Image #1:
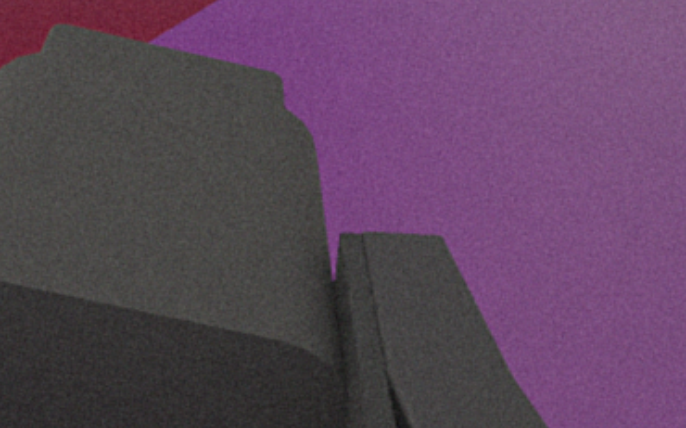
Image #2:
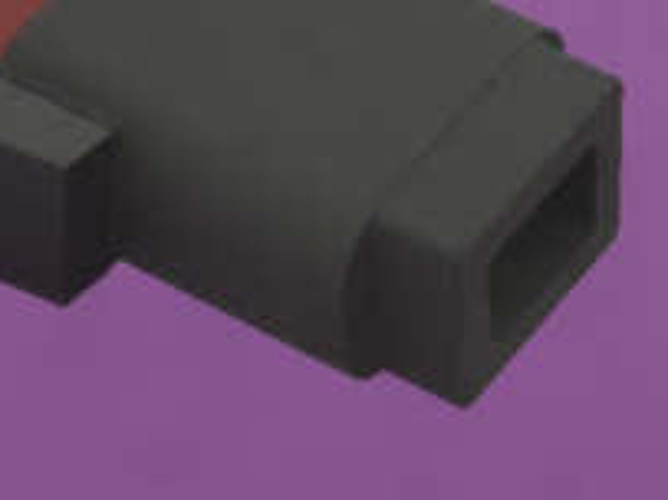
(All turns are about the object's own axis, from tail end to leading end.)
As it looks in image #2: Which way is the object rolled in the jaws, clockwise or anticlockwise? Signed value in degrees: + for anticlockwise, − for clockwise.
11
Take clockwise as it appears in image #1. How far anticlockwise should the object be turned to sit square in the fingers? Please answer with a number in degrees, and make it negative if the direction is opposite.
11
